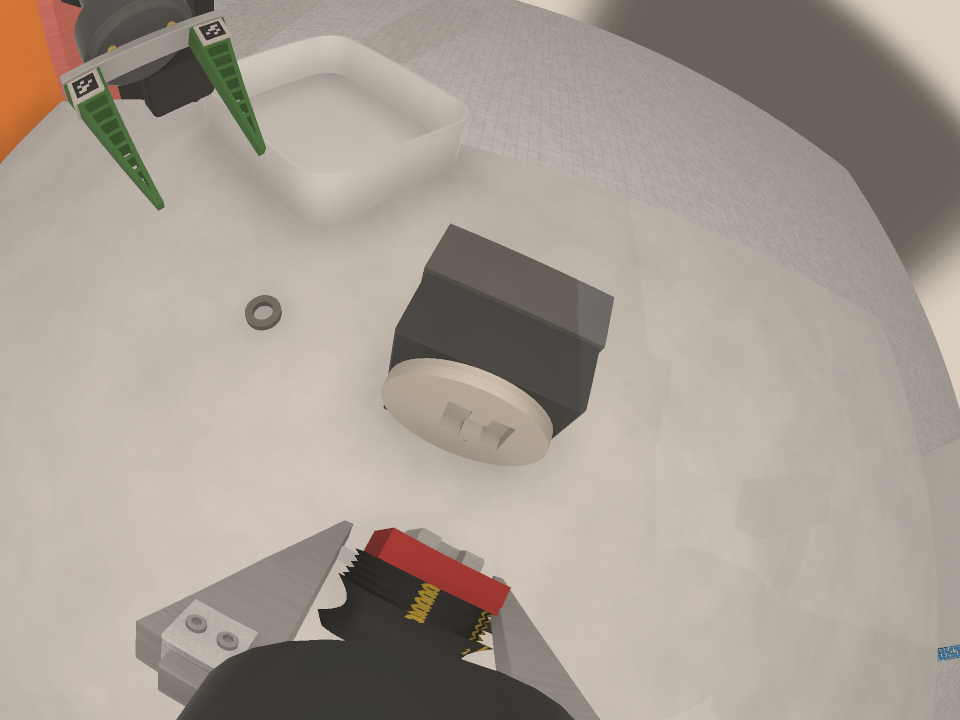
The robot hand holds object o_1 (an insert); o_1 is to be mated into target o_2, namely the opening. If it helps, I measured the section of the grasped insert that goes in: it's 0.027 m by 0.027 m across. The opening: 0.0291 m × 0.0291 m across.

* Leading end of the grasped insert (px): [443, 544]
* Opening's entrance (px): [474, 427]
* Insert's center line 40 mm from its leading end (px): [398, 633]
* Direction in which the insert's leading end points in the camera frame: [0.41, -0.75, 0.52]
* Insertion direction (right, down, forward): [0.32, -0.79, 0.52]
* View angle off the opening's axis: 67°
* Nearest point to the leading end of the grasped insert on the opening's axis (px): [431, 539]
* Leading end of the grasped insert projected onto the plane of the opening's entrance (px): [484, 433]
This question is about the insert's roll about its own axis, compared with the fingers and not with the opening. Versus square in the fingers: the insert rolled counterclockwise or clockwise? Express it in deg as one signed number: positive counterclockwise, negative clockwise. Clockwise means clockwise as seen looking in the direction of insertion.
-9
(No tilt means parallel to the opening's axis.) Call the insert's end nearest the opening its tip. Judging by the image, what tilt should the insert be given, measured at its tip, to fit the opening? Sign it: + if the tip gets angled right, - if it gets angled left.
-6°
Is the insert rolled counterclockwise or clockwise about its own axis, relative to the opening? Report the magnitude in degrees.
Clockwise, 9°
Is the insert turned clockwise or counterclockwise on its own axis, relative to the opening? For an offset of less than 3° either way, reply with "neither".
Clockwise
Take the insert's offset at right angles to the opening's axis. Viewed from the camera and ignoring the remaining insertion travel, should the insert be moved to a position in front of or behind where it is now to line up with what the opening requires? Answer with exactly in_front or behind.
in_front
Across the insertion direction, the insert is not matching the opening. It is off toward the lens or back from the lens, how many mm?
Back from the lens, 1.9 mm.
